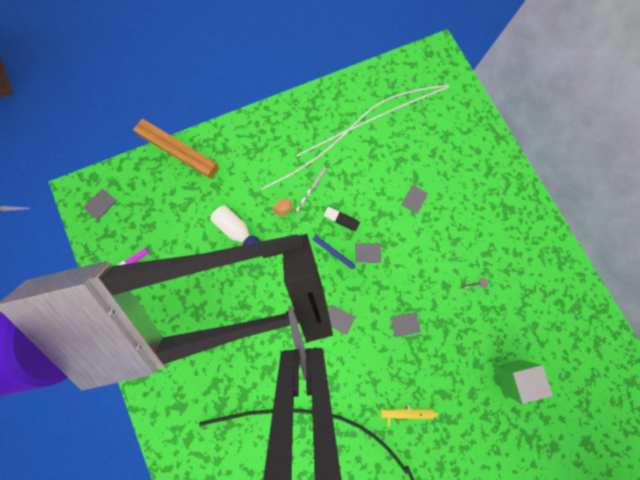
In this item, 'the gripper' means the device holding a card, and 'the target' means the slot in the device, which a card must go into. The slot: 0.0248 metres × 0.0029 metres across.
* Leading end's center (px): [291, 321]
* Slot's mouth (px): [314, 308]
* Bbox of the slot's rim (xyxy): [307, 292, 322, 324]
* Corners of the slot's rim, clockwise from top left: [307, 293], [312, 292], [322, 322], [317, 324]
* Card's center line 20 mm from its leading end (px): [299, 346]
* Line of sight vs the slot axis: 42°
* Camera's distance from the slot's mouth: 19.0 cm
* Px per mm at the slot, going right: 1.7
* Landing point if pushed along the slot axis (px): [291, 317]
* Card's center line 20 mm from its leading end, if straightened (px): [293, 348]

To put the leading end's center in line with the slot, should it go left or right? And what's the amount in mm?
Right, 14.4 mm

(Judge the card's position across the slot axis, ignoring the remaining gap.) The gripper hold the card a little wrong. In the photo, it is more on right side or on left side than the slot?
Left side

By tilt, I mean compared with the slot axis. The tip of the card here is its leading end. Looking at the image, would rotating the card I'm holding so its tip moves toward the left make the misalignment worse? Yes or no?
Yes

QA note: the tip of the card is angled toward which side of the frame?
Left

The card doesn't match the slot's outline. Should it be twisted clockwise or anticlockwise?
anticlockwise

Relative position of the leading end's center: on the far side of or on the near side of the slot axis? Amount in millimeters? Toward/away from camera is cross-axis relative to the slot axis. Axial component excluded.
Far side, 4.3 mm
